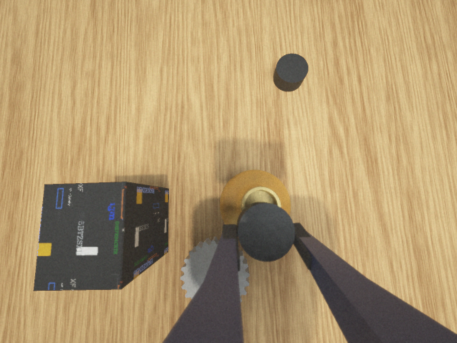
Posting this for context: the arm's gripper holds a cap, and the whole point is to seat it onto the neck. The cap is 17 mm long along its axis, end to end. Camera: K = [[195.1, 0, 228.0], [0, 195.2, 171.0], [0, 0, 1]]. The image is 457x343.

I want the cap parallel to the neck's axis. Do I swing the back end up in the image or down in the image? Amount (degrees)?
2 degrees up

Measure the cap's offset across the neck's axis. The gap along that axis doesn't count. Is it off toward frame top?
No

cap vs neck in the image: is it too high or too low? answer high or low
low

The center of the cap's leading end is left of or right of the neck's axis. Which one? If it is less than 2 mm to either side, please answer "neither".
neither
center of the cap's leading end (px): (261, 226)
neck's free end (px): (261, 206)
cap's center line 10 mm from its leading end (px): (264, 229)
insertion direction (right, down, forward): [0.03, 0.14, 0.99]
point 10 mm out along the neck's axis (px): (263, 207)
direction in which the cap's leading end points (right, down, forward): [0.00, 0.11, 0.99]

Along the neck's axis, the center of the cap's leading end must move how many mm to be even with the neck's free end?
Can't tell exactly when looking along the axis: about 0 to 6 mm. A side view would settle it.
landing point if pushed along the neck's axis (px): (260, 226)
